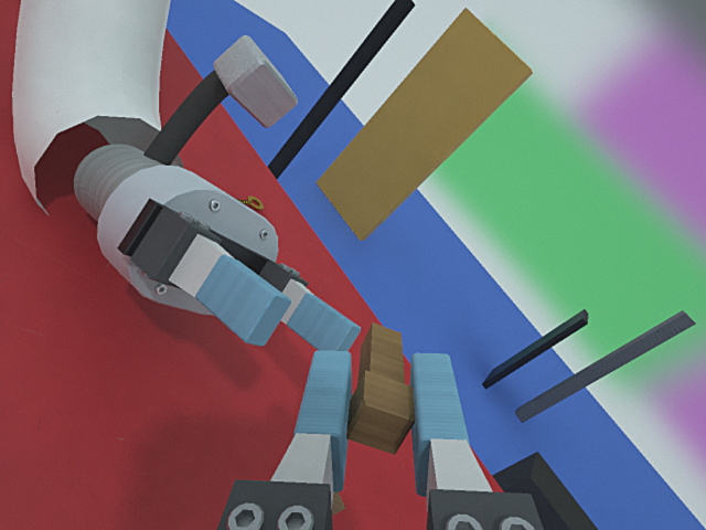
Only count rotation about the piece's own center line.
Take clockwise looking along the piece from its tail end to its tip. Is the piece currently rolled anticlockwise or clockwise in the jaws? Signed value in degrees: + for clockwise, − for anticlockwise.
+22

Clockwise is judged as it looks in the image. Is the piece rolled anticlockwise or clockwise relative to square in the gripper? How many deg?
22° clockwise
